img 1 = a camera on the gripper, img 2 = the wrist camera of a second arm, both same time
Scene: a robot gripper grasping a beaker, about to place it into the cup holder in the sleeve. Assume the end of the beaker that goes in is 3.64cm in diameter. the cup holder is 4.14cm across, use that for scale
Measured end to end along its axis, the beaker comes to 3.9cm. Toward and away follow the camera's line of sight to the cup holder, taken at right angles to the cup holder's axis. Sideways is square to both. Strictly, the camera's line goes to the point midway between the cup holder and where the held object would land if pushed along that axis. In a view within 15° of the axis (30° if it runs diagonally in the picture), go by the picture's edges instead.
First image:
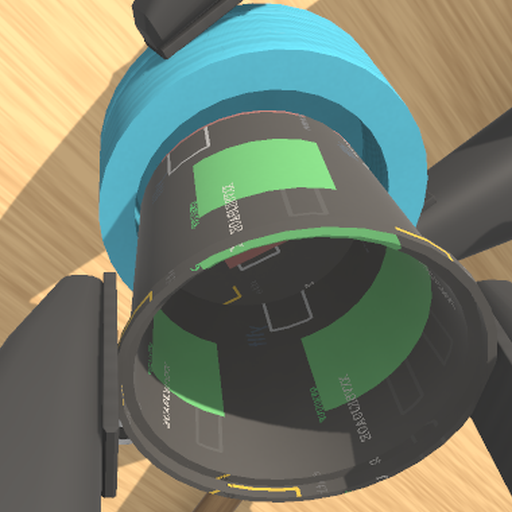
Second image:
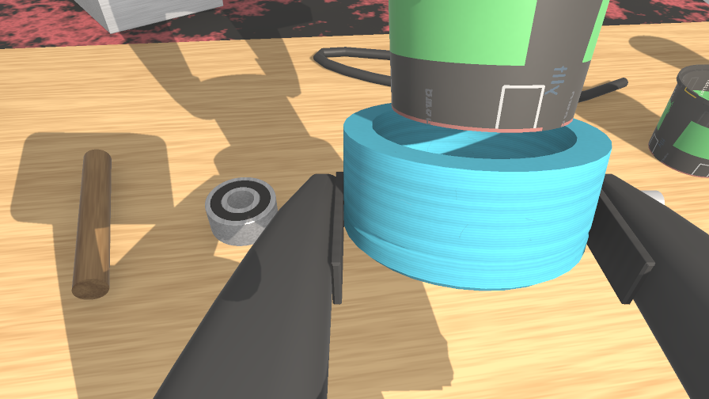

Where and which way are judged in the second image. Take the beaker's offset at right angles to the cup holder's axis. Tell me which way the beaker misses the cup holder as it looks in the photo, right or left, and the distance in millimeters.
Right, 1.3 millimeters
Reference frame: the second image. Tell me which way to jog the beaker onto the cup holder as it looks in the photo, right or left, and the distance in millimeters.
Left, 1.3 millimeters
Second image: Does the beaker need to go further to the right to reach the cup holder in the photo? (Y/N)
N
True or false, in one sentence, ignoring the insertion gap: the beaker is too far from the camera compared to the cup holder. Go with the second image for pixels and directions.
True, it is too far from the camera.
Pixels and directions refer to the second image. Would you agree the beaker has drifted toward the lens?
No
